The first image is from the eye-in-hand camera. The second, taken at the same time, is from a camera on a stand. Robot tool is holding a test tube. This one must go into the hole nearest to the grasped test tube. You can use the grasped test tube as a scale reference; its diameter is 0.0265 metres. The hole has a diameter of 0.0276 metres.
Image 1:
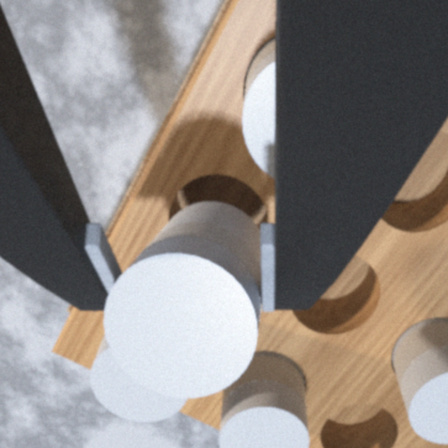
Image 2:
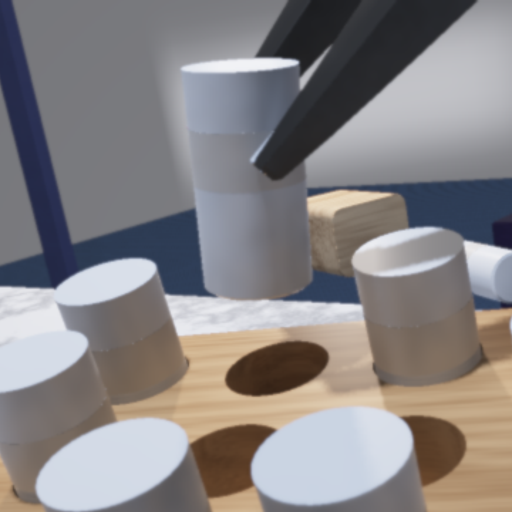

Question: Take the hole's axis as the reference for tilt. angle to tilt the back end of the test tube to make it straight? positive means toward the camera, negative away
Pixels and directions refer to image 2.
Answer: +4.1°
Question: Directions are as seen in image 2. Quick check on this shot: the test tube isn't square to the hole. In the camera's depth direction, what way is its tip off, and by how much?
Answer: Toward the camera, 4.1°
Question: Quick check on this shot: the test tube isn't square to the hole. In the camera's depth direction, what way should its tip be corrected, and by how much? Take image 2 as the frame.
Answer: Away from the camera, 4.1°
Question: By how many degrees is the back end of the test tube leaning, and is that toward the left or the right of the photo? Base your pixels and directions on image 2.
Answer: 9.7°, toward the right.
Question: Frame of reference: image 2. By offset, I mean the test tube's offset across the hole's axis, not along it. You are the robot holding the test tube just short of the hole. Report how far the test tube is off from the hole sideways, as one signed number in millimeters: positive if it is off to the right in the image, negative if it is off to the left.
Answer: +1.1 mm
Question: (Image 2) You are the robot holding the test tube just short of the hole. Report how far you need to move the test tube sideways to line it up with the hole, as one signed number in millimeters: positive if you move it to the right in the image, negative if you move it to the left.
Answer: -1.1 mm
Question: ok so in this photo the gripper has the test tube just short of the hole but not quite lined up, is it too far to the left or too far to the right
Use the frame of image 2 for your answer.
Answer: too far to the right
